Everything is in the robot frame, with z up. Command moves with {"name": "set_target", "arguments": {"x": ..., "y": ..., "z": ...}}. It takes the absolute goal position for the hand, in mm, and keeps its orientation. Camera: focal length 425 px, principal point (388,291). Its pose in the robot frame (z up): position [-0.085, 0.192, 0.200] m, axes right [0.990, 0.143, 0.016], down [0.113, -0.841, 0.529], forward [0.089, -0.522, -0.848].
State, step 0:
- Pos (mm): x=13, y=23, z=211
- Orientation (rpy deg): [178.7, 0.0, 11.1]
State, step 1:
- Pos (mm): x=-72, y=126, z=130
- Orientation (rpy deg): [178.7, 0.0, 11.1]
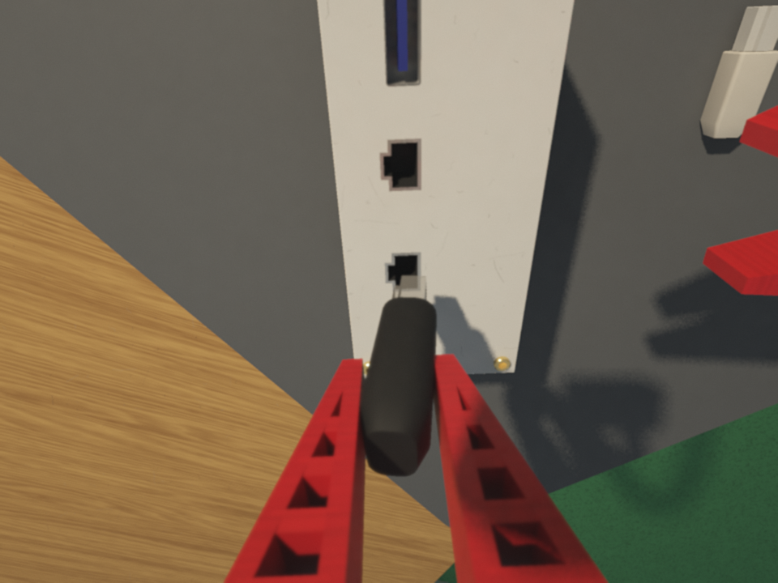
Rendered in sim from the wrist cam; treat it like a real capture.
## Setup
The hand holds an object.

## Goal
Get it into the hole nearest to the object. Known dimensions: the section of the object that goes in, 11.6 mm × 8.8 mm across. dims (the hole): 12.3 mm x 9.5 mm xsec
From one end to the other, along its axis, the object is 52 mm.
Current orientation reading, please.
[178.7, 0.0, 11.1]
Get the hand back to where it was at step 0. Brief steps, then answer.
Now at x=-72, y=126, z=130
Move by x=85, y=-103, z=81
x: -72 + 85 = 13
y: 126 - 103 = 23
z: 130 + 81 = 211
Answer: {"name": "set_target", "arguments": {"x": 13, "y": 23, "z": 211}}
